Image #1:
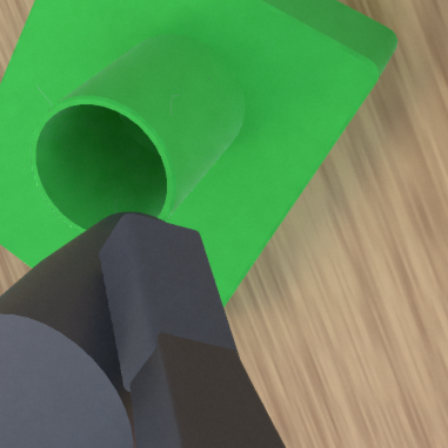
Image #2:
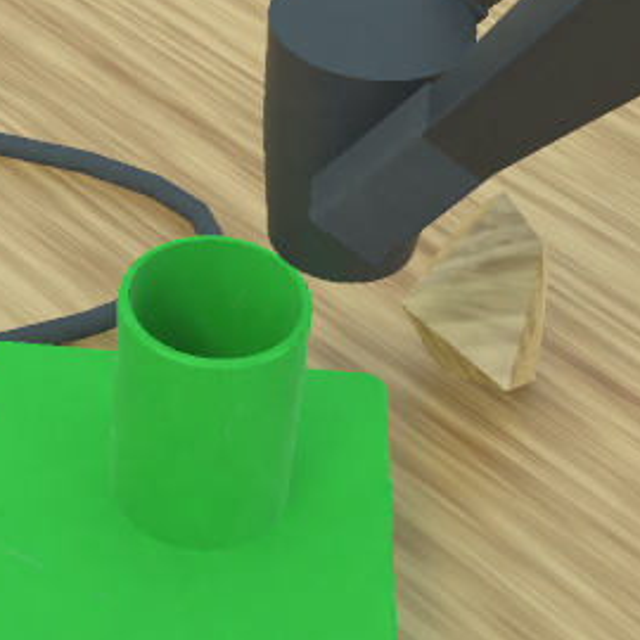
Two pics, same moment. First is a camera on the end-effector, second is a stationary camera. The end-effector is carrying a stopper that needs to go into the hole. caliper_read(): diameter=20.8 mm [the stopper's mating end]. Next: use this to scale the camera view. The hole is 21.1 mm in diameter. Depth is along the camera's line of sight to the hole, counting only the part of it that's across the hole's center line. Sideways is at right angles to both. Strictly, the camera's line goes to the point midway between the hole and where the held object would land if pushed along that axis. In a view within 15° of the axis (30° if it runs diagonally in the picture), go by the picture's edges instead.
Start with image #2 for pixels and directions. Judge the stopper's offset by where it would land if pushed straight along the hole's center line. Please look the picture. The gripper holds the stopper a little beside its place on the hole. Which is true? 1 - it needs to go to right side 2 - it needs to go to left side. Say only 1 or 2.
2
